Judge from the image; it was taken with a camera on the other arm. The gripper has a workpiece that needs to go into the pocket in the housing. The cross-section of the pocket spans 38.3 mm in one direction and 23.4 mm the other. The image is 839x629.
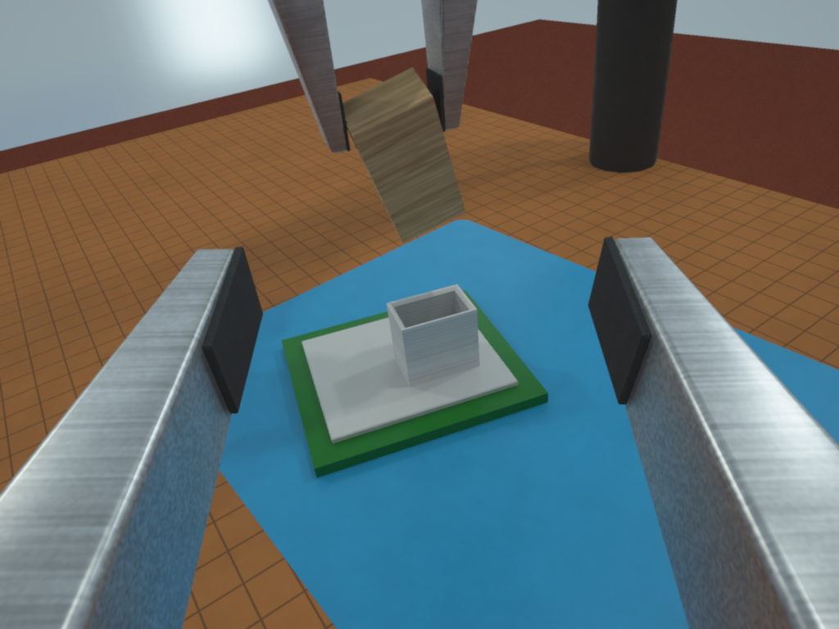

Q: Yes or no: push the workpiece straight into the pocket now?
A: No. Swing the workpiece's back end 10 deg right and 28 deg farther from the camera, pivoting on its leading end. Shift the workpiece 2.6 mm left and 8.4 mm closer to the camera. Then slide it straight in.
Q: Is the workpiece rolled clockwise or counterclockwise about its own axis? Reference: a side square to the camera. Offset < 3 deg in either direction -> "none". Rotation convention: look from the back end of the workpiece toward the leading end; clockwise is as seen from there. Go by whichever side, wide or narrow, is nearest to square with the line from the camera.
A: Counterclockwise
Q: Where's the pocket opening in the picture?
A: (430, 306)
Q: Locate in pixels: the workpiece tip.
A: (426, 214)
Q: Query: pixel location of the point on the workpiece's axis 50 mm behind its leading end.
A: (401, 149)
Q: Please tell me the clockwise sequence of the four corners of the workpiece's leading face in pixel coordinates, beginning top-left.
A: (390, 215), (447, 186), (463, 212), (404, 242)
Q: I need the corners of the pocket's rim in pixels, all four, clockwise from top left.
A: (392, 304), (454, 287), (469, 307), (405, 326)
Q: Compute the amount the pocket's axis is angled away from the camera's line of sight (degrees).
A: 56 deg
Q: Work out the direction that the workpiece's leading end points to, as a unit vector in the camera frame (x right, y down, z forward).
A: [0.23, 0.44, 0.87]
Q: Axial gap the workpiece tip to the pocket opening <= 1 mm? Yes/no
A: No
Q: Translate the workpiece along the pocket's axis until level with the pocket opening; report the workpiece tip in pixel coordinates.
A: (434, 297)
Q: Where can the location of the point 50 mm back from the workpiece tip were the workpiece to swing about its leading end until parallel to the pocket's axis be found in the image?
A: (417, 119)
